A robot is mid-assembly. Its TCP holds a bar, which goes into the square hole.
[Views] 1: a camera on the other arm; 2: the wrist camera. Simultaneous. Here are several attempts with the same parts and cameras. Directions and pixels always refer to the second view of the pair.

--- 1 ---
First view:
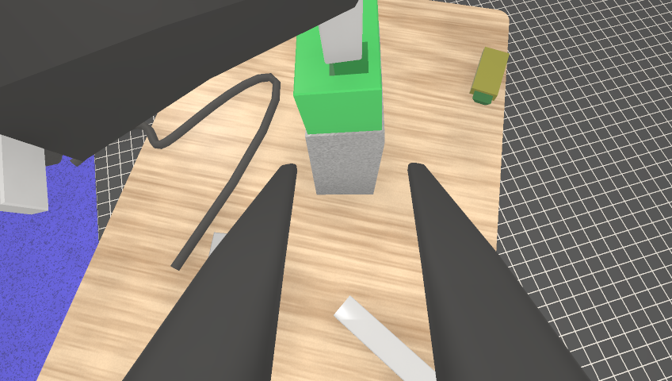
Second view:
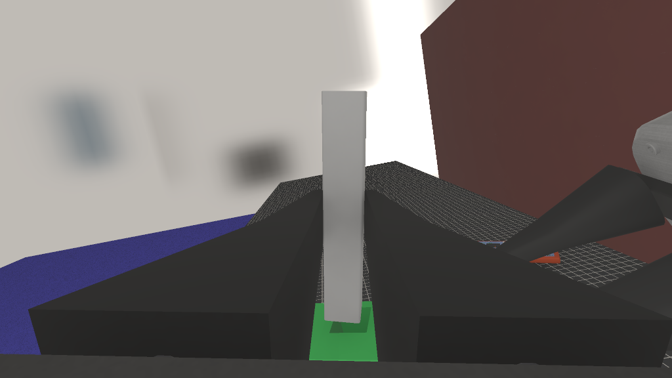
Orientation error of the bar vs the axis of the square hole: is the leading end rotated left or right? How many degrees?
11.8 deg left
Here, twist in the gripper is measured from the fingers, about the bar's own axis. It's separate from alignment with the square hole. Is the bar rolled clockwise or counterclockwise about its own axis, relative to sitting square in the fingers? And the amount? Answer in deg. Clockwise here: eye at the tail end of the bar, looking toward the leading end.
6.0 deg clockwise

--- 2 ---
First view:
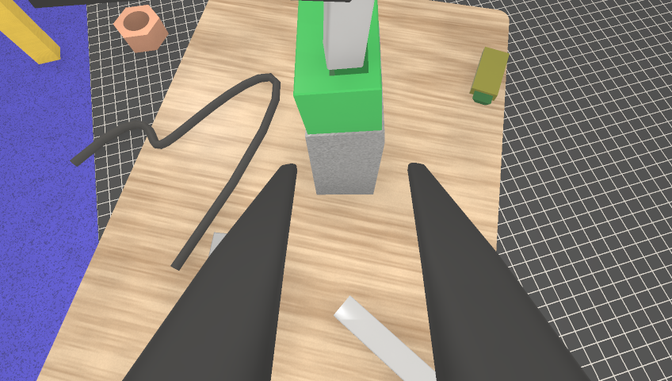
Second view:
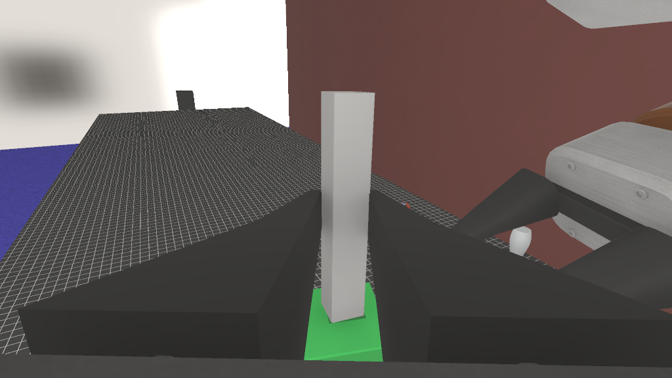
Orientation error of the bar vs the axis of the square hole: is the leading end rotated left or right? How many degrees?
2.4 deg right
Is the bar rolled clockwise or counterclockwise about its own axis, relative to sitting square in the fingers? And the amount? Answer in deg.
21.8 deg counterclockwise
